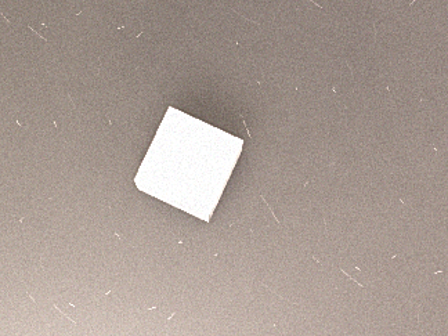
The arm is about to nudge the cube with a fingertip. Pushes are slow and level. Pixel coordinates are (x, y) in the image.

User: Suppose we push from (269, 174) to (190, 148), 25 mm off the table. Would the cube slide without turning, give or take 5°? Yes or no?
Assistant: No
